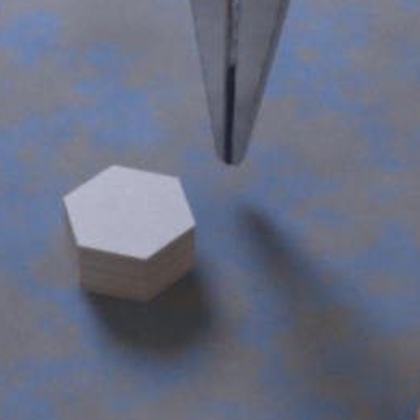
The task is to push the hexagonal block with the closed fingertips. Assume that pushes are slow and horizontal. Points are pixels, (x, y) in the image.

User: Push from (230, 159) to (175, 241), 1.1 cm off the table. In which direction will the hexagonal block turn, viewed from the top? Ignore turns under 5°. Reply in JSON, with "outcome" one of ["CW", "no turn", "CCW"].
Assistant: {"outcome": "CW"}

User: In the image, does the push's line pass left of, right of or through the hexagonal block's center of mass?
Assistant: Right of it
